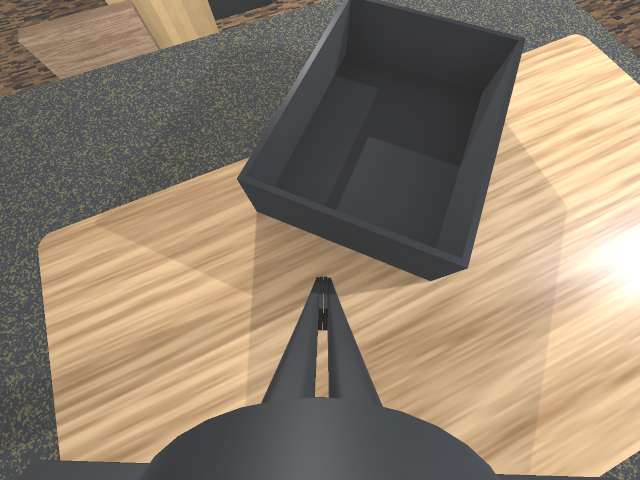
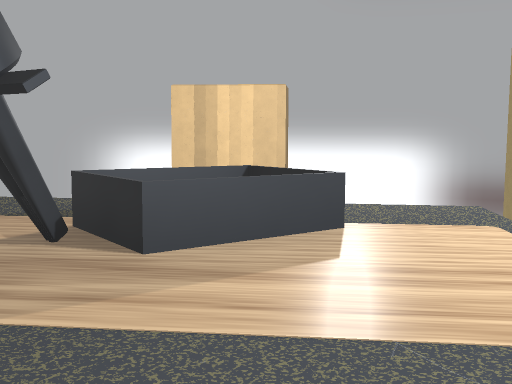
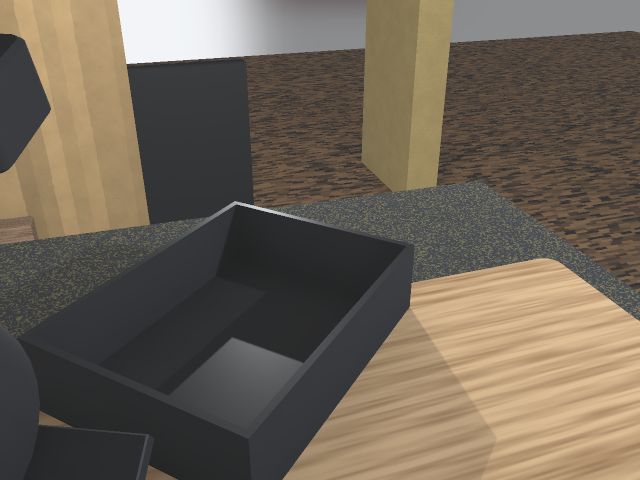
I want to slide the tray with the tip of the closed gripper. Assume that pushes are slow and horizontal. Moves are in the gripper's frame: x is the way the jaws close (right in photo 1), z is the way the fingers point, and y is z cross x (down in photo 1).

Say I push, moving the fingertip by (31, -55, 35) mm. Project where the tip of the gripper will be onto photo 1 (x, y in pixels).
(365, 200)

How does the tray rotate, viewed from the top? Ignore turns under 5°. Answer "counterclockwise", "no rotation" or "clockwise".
no rotation

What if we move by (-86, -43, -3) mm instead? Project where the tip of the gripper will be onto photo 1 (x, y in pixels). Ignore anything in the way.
(188, 222)

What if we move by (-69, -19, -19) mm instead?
(207, 267)
